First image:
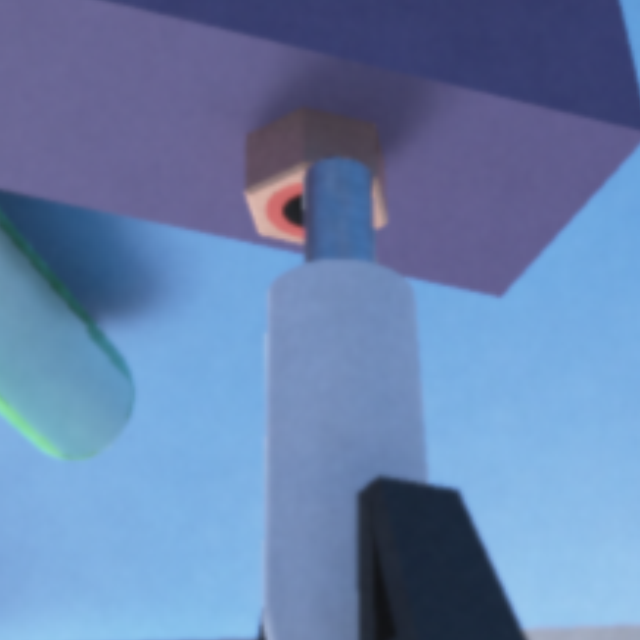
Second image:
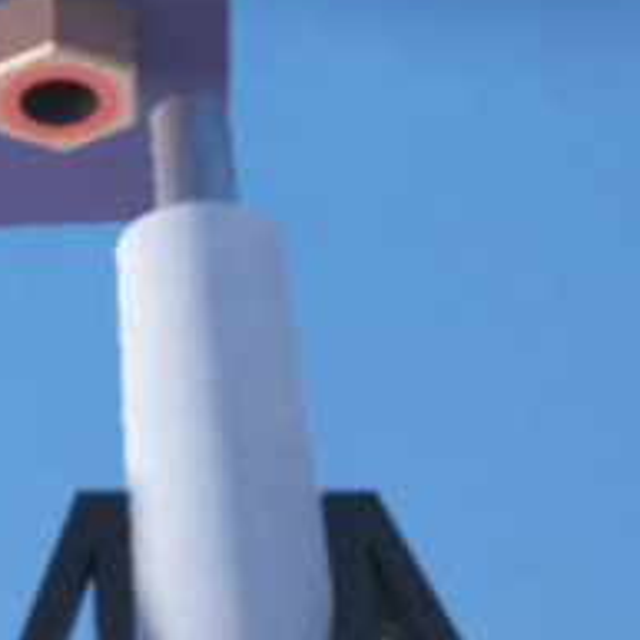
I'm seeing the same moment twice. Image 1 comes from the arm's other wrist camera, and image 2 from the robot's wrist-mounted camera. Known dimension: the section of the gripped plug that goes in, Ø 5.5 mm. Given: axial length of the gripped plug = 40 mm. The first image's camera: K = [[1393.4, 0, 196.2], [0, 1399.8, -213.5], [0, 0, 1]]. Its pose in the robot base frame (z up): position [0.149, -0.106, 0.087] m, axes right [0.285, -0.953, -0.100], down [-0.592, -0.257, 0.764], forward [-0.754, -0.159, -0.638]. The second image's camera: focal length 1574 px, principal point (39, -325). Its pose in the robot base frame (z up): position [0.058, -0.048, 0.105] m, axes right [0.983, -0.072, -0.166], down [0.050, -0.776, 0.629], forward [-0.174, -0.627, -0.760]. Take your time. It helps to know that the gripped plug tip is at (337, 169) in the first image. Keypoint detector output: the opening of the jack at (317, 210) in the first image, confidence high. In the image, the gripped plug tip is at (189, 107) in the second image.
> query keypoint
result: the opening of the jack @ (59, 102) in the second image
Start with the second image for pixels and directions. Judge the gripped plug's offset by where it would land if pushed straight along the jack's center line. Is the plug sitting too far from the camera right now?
No

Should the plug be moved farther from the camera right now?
Yes
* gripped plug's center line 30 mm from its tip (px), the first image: (349, 579)
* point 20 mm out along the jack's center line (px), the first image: (320, 449)
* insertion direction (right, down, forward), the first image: [0.05, -0.65, 0.75]
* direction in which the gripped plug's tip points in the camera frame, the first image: [0.05, -0.65, 0.75]
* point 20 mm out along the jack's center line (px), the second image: (61, 368)
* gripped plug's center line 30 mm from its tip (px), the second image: (228, 558)
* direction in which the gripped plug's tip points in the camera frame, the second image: [0.00, -0.63, 0.78]
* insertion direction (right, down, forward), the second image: [0.00, -0.63, 0.78]
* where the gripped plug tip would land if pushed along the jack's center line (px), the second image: (187, 82)
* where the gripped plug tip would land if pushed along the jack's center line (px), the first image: (336, 146)
